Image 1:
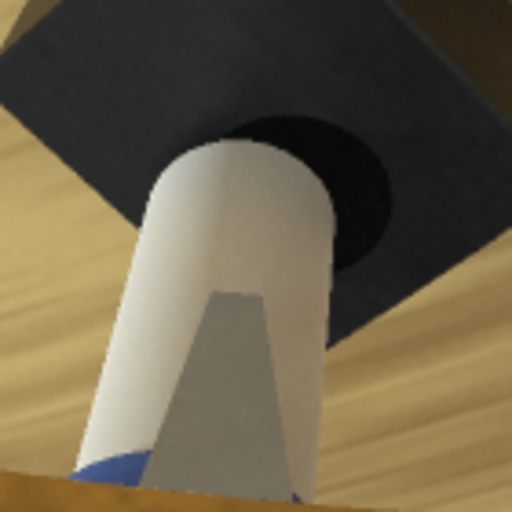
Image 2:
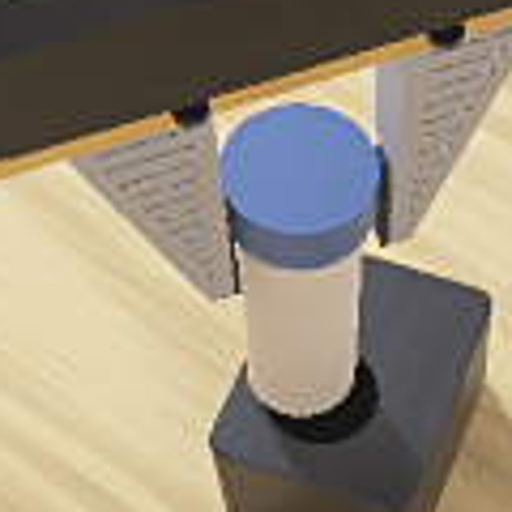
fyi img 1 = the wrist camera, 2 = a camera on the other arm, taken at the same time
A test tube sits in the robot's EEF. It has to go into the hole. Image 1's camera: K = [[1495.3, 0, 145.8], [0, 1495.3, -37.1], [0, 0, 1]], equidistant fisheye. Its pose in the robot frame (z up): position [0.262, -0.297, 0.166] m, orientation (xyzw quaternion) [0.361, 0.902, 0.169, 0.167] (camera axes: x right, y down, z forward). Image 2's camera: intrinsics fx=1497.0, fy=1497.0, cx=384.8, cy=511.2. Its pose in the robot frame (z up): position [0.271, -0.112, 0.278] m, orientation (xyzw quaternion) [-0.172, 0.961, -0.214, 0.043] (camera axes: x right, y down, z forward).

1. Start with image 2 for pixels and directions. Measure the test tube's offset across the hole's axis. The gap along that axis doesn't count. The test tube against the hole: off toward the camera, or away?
away
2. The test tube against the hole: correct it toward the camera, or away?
toward the camera
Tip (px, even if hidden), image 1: (241, 217)
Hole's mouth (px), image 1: (293, 199)
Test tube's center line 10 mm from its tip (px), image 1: (232, 268)
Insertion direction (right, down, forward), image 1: [0.18, -0.43, 0.89]
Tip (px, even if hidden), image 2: (301, 370)
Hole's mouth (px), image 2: (321, 394)
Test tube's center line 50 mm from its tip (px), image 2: (299, 214)
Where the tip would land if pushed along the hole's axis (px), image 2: (301, 374)
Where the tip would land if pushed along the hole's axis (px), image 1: (243, 209)
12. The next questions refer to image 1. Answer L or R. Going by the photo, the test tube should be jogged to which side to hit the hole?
R
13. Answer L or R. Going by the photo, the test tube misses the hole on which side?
L
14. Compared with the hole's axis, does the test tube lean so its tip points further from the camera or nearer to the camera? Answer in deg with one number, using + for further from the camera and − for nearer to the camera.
3
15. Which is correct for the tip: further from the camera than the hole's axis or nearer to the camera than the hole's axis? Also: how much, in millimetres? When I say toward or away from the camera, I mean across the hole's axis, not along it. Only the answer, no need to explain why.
Further, 3 mm
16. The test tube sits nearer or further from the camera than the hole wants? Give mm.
Further, 3 mm.
